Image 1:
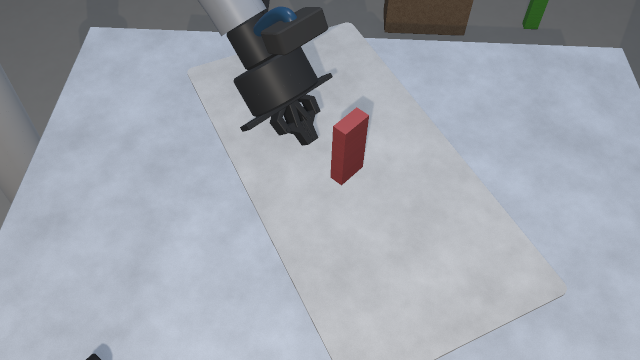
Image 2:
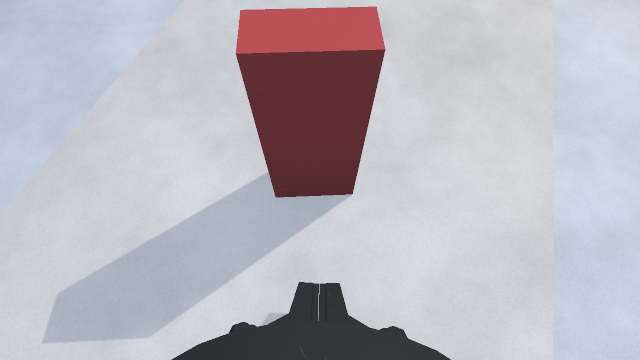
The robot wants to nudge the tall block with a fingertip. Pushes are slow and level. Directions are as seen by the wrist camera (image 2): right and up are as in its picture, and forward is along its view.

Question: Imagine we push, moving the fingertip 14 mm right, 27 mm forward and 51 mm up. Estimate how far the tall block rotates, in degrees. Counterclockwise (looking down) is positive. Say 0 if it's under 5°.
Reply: 38

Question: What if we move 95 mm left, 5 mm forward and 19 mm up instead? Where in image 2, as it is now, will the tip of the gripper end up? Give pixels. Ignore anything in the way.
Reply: (82, 249)

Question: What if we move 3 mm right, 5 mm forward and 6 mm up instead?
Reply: (326, 280)
